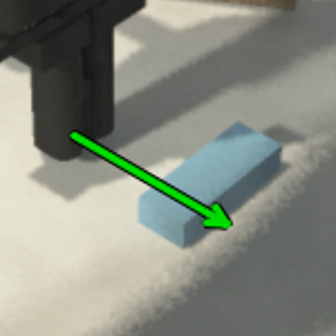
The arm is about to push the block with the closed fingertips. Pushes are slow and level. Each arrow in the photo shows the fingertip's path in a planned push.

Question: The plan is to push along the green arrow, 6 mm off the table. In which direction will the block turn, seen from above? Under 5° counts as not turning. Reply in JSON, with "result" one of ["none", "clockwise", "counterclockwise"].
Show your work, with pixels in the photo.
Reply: The push goes from (74, 135) to (226, 223).
In the photo, it goes mostly right.
The center of mass is at (211, 183).
The push's line passes below the center of mass.
Pushing right, below the center of mass, turns it counterclockwise.
Answer: {"result": "counterclockwise"}
